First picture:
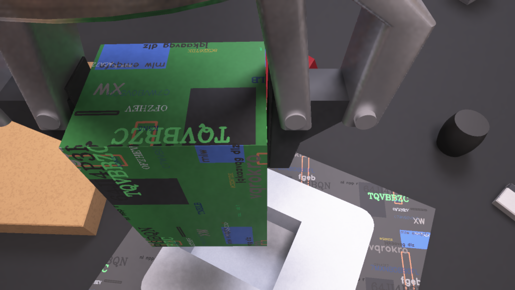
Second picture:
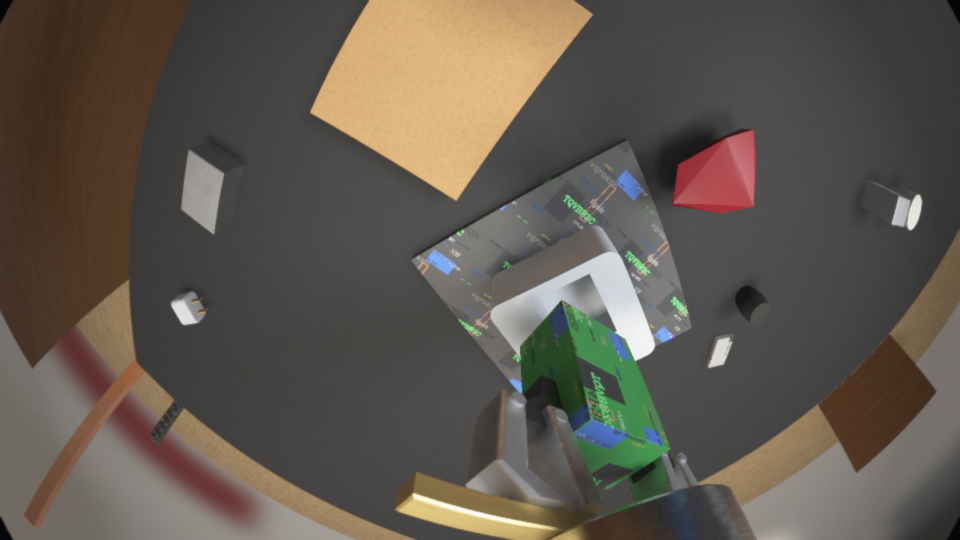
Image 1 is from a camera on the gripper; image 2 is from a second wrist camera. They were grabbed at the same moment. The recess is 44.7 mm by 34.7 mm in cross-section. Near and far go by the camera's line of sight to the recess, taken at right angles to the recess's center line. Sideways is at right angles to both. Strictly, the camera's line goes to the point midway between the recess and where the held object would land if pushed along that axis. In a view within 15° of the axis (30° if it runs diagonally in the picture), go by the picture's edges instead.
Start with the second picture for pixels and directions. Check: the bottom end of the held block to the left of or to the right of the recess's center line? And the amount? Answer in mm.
4 mm left
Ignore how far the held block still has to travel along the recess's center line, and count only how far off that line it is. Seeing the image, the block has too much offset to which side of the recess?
The left
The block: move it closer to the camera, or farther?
Farther
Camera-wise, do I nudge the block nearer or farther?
farther
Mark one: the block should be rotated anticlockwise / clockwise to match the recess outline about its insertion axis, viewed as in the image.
clockwise
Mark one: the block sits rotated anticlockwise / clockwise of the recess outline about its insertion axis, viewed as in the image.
anticlockwise
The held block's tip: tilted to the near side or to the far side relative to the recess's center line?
far side
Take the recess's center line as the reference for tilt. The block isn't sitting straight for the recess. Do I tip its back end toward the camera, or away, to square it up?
Away
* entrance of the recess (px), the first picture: (241, 234)
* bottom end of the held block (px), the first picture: (212, 206)
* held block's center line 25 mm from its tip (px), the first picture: (202, 174)
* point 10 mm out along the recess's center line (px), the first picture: (240, 227)
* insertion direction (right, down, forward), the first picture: [0.01, 0.52, 0.85]
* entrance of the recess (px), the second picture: (576, 317)
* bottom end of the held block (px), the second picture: (574, 343)
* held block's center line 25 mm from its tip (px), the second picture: (583, 380)
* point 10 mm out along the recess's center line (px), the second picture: (579, 328)
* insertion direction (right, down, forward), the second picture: [0.07, -0.49, 0.87]
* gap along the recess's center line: 29 mm
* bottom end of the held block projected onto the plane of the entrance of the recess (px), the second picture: (565, 307)
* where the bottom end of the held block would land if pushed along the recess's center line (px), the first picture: (220, 229)
